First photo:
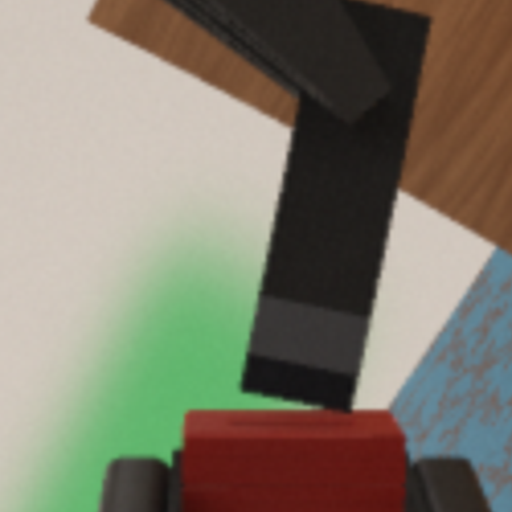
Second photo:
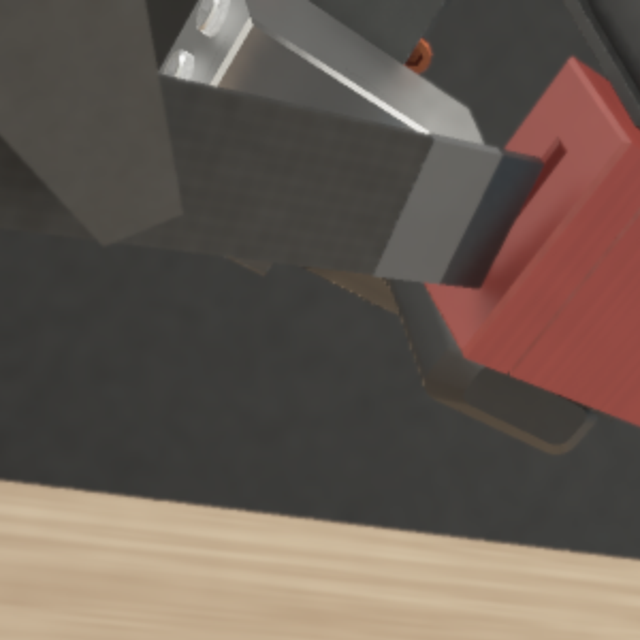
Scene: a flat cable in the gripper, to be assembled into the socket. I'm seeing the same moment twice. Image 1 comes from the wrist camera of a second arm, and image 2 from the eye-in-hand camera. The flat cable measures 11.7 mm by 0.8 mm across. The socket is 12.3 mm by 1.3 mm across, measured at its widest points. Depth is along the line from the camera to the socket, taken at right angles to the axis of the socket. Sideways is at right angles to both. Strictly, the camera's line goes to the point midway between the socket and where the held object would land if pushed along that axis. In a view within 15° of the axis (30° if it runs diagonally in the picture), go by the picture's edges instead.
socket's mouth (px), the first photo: (291, 420)
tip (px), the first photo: (294, 402)
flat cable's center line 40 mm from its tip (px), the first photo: (372, 22)
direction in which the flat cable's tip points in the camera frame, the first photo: [-0.20, 0.97, 0.15]
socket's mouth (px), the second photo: (513, 209)
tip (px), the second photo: (508, 225)
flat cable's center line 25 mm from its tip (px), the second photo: (202, 173)
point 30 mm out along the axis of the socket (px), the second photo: (156, 20)
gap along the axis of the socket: 1.4 mm
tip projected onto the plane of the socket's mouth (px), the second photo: (521, 232)
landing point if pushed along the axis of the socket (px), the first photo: (294, 416)
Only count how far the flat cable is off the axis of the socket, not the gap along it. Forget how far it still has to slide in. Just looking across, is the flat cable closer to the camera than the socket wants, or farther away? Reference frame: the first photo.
farther away
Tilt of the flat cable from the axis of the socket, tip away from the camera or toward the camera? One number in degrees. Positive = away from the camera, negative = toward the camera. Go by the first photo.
-7.2
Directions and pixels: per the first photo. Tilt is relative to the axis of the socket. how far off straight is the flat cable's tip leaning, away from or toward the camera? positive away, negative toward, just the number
-7.2°
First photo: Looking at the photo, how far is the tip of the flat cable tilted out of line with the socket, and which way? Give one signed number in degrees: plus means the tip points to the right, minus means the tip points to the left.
-11.3°
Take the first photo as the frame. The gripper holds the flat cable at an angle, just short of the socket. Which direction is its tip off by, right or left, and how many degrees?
Left, 11.3 degrees
